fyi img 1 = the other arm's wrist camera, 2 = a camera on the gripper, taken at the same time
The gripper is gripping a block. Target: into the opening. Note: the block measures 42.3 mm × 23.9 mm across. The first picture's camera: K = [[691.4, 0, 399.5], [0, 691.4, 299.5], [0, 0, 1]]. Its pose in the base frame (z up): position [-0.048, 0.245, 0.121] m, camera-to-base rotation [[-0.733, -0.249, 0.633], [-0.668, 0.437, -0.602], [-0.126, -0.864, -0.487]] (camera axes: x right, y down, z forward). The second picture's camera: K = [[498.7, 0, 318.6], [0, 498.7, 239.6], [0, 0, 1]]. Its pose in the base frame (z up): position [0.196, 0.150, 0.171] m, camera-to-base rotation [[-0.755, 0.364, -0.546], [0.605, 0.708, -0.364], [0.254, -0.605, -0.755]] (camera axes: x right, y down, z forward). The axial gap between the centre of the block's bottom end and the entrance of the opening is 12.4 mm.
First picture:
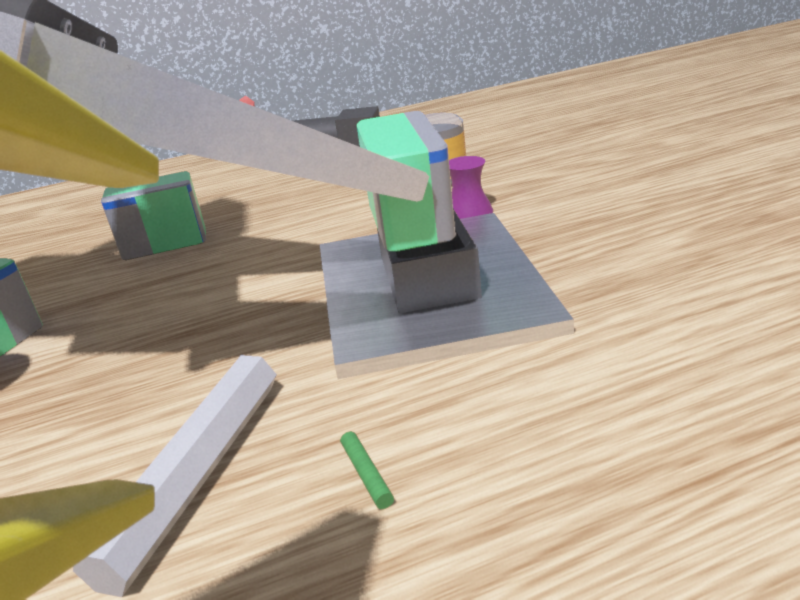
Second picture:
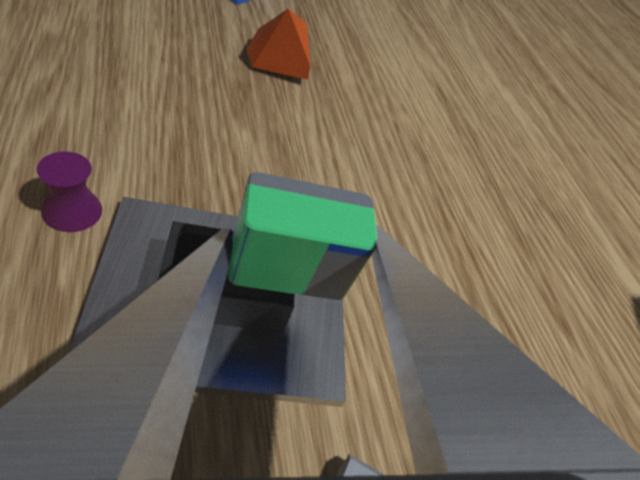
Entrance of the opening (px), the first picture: [422, 228]
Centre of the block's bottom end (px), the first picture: [410, 220]
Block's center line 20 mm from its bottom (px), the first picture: [403, 166]
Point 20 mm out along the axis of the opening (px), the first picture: [416, 179]
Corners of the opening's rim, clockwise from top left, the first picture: [383, 213], [442, 203], [466, 245], [399, 257]
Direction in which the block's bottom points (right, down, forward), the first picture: [0.12, 0.85, 0.52]
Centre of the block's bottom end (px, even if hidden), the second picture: [288, 265]
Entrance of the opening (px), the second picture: [231, 262]
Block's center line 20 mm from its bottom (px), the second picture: [303, 231]
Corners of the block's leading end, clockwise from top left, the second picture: [234, 231], [341, 250], [343, 300], [228, 283]
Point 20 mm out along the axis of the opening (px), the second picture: [238, 229]
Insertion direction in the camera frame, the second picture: [-0.25, 0.60, 0.75]
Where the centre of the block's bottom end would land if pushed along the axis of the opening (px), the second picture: [281, 284]
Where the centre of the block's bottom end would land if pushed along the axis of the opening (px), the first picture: [414, 252]

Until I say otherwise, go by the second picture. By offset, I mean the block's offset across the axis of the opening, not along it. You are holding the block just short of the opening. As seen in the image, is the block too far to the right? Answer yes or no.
Yes

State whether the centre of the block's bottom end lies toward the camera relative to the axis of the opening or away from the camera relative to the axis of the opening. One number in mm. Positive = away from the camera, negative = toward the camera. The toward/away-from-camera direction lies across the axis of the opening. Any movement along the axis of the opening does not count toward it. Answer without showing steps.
-3.6

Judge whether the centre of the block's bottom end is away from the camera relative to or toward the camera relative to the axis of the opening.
Toward

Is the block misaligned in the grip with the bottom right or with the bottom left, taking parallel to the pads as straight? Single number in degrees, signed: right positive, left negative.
-17

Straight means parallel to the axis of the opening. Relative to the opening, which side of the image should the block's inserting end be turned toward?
Right

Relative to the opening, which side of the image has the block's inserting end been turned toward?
Left

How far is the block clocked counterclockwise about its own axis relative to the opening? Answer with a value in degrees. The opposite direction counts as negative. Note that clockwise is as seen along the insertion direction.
1

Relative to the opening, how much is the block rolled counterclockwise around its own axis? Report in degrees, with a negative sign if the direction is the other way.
1

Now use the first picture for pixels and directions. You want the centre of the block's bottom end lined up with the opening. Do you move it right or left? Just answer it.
Right

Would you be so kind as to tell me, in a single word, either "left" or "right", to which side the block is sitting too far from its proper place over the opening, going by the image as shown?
left
